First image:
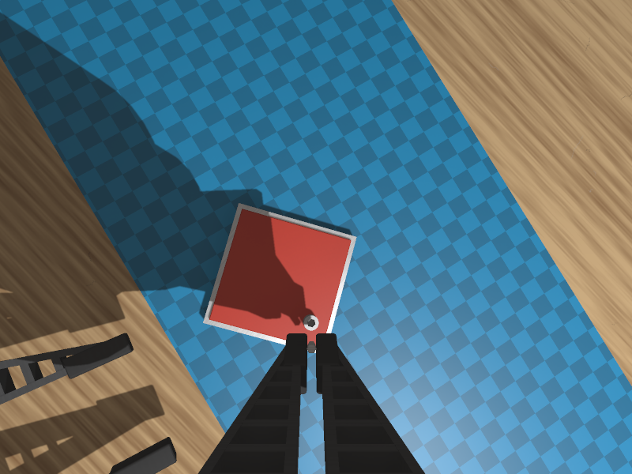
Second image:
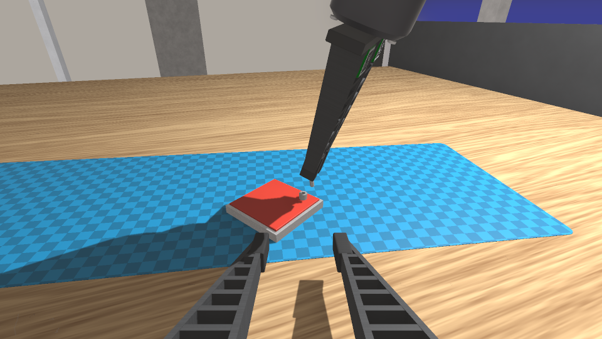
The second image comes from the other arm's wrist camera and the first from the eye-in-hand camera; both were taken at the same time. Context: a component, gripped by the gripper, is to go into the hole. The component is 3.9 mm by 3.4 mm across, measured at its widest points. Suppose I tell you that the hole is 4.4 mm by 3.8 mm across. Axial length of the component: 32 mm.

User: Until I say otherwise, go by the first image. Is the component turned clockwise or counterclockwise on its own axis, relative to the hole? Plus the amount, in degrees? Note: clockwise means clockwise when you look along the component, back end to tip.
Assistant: Can't tell exactly from this view: somewhere between 12.0 degrees counterclockwise and 42.0 degrees counterclockwise. A closer look or another angle would help.
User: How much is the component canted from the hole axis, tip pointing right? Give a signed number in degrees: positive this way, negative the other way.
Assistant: 5.2
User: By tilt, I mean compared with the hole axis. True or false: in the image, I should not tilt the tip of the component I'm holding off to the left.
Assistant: False
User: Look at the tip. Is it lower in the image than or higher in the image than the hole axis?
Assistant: Lower
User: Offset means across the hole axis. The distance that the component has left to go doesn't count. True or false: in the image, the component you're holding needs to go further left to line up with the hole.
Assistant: False
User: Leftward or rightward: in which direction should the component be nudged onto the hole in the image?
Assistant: Rightward
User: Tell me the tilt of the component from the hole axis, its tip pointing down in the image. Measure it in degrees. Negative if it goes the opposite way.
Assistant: 6.3
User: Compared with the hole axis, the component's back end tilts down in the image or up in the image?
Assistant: Up
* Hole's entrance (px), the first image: (311, 323)
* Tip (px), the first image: (311, 344)
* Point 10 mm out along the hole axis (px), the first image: (313, 325)
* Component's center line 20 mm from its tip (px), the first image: (311, 347)
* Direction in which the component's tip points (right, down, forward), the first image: [0.00, 0.19, 0.98]
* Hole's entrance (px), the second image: (303, 193)
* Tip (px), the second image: (312, 186)
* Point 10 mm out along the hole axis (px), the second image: (303, 183)
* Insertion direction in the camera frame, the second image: [-0.01, 0.88, 0.47]
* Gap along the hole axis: 10.3 mm
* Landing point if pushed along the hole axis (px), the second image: (311, 195)
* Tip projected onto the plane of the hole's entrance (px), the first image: (309, 341)
